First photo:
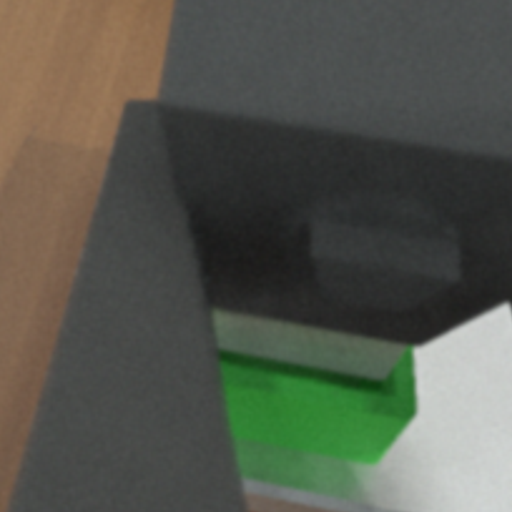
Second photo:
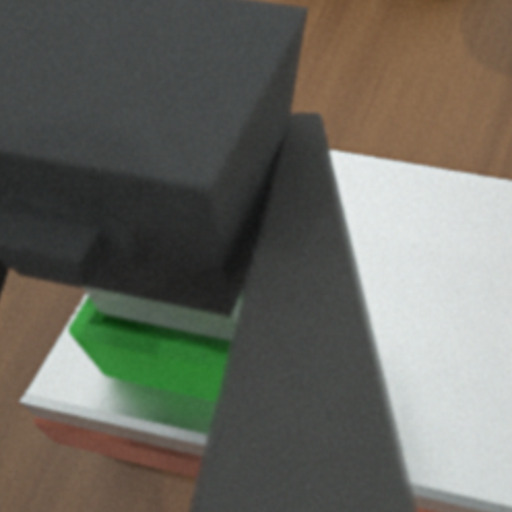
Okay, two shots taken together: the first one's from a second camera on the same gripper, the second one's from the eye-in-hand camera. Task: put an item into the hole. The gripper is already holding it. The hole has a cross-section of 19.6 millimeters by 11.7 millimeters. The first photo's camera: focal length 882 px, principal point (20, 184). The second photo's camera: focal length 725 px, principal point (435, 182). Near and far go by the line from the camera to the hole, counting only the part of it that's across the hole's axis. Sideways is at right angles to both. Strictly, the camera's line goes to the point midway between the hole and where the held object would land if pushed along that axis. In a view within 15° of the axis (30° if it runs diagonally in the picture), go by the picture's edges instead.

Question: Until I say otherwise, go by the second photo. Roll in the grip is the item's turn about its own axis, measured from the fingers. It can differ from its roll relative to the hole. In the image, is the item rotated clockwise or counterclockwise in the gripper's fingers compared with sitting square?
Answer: clockwise
